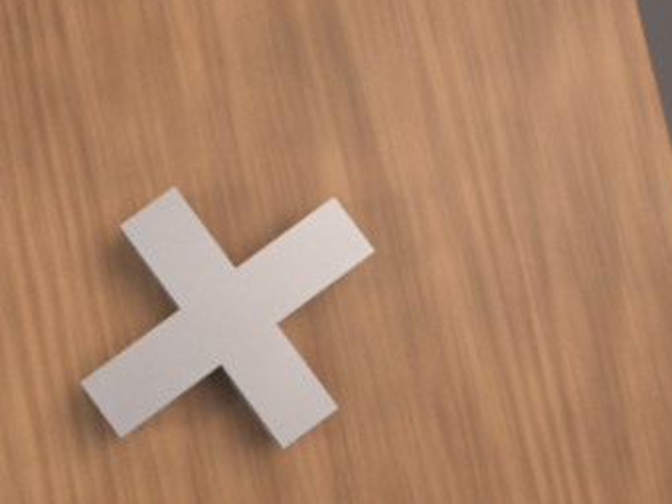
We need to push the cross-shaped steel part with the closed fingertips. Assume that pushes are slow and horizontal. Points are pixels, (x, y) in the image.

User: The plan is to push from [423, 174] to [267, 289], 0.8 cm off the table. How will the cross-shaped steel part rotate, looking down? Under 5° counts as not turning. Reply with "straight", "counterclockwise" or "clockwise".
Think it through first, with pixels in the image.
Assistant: In the image, it goes mostly left.
The center of mass is at [225, 317].
The push's line passes through the center of mass.
Pushing left, through the center of mass, slides it with almost no turn.
Answer: straight
